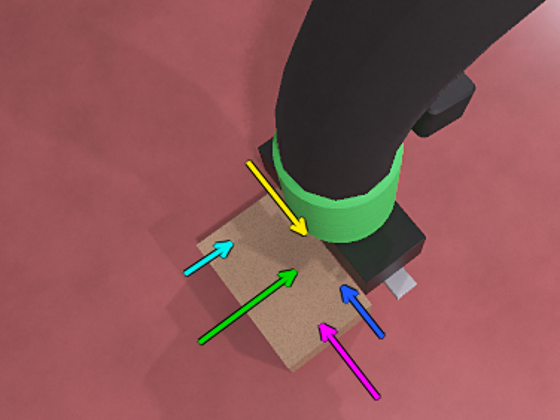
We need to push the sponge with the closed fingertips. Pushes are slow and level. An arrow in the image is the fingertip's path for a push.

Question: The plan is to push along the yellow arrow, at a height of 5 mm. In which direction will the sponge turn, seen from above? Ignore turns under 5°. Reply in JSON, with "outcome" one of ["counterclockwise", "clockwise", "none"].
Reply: {"outcome": "clockwise"}
